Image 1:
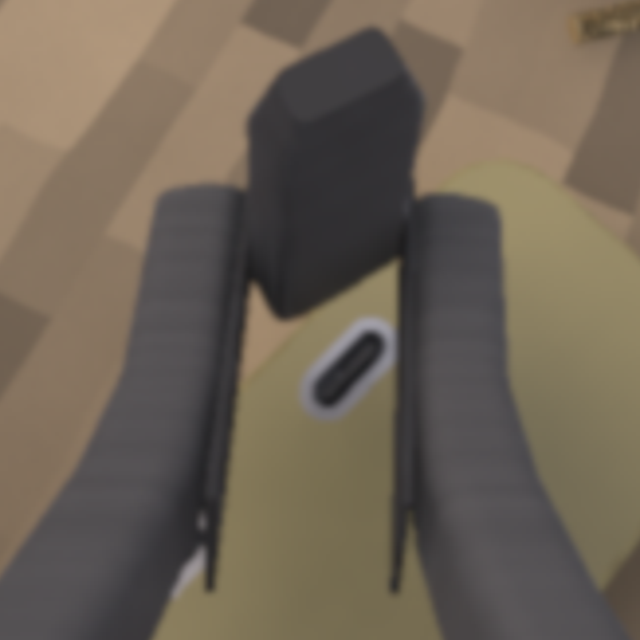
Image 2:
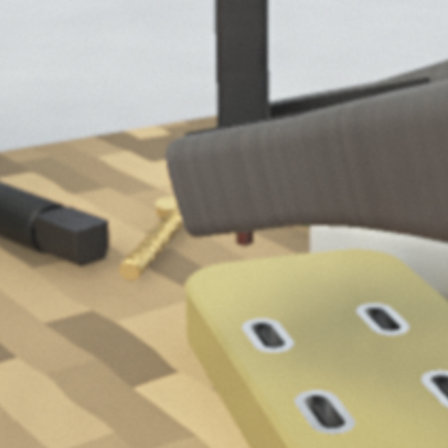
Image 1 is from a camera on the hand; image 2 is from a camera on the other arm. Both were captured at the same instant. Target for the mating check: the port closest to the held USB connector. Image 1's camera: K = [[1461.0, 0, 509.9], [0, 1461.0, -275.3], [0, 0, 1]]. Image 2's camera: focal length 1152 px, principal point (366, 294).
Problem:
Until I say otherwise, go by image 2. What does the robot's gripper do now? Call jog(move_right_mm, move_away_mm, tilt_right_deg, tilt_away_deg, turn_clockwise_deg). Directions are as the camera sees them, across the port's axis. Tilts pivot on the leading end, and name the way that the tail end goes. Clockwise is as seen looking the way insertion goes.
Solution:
jog(3.1, 1.7, 0, 0, -16)
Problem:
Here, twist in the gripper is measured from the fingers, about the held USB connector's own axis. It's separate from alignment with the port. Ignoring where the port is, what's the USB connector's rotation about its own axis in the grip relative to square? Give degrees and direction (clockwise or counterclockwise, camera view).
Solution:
32° counterclockwise
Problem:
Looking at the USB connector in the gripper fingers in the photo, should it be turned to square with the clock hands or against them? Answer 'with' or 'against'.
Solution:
with
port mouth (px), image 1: (349, 368)
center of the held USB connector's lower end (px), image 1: (324, 290)
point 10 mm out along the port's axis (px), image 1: (353, 333)
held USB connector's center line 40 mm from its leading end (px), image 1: (339, 84)
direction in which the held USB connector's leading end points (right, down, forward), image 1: [-0.12, 0.66, 0.75]
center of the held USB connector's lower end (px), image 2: (244, 235)
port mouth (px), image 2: (267, 335)
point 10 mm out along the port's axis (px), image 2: (267, 270)
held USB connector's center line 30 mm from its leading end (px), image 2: (241, 11)
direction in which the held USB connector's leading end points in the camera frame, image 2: [-0.03, 0.92, 0.39]
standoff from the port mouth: 15.7 mm
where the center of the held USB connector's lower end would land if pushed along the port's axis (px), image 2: (245, 340)
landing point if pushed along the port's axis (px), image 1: (320, 348)
